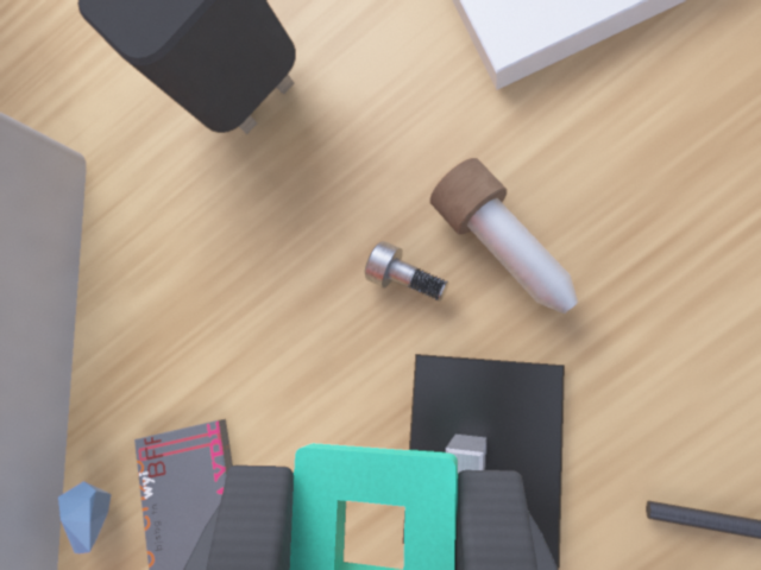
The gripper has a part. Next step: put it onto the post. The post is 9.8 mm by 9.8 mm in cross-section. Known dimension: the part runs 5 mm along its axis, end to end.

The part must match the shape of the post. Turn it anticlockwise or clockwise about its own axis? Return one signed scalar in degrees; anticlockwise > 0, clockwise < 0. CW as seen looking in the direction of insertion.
-2.5
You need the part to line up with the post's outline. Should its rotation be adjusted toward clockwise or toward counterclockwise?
It should be adjusted toward clockwise.
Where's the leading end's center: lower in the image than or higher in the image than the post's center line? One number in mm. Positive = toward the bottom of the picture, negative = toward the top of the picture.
-0.7
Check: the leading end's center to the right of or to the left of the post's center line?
Left
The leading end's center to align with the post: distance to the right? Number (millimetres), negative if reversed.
9.6
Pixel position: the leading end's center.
(377, 530)
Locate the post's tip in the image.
(463, 470)
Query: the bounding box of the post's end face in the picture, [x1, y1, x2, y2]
[446, 452, 479, 488]
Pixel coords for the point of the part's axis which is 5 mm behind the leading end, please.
(369, 540)
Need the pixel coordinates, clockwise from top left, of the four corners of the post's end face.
(448, 452), (479, 456), (478, 488), (446, 483)
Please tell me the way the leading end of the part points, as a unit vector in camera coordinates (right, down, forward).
[0.23, 0.16, 0.96]
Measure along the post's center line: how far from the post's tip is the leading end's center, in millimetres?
Hard to tell when looking along the axis: roughly 47 to 62 mm. A look from the side would help.
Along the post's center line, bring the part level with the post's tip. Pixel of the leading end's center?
(426, 465)
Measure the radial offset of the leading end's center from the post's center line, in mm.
9.7
